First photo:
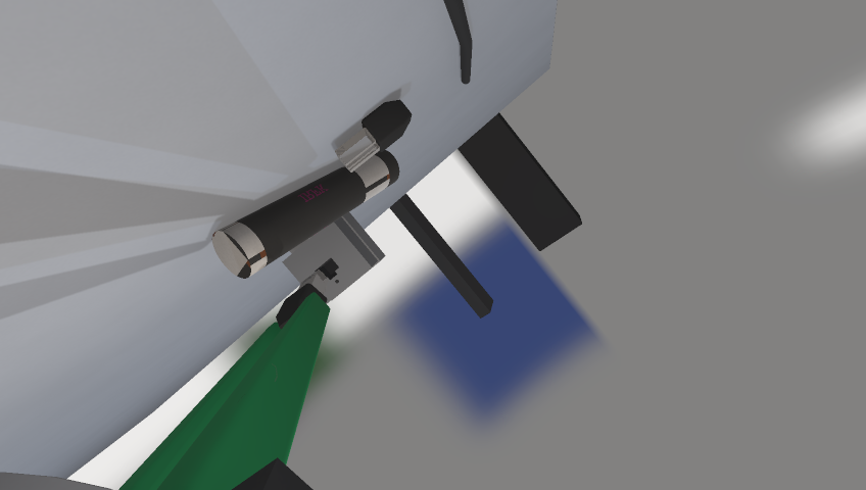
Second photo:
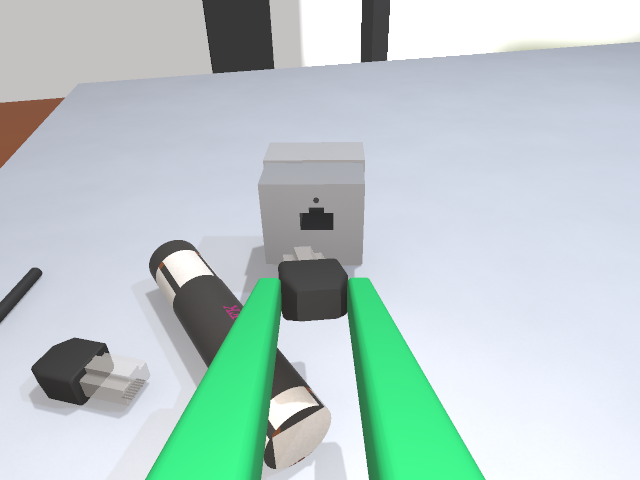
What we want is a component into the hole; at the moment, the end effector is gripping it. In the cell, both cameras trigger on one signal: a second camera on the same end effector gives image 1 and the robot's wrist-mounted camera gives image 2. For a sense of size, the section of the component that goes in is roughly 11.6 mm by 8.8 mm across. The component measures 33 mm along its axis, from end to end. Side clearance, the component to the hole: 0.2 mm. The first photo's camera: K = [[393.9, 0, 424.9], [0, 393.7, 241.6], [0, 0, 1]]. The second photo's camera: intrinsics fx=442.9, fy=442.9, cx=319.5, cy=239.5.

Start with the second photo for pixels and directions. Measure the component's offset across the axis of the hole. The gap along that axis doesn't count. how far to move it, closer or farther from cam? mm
farther, 1 mm
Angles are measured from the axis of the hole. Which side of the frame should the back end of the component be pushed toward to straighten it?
Left
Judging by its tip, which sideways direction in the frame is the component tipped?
Left
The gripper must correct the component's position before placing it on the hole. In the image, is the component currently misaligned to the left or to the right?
To the left
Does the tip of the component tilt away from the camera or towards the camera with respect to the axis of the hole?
Away
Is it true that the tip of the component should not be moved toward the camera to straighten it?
No
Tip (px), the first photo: (315, 280)
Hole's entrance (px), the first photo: (326, 269)
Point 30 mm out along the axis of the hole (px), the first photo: (307, 282)
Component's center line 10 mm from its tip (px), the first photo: (309, 292)
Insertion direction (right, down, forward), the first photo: [0.06, -0.13, 0.99]
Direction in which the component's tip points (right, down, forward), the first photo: [0.02, -0.48, 0.88]
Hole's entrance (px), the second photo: (316, 221)
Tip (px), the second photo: (302, 264)
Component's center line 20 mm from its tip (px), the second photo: (311, 286)
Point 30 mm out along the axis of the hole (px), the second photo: (312, 270)
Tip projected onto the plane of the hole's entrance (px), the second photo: (307, 217)
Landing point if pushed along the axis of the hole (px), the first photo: (333, 268)
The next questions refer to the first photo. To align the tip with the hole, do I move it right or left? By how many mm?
3 mm left
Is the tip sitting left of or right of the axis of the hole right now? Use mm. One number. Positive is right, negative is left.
3
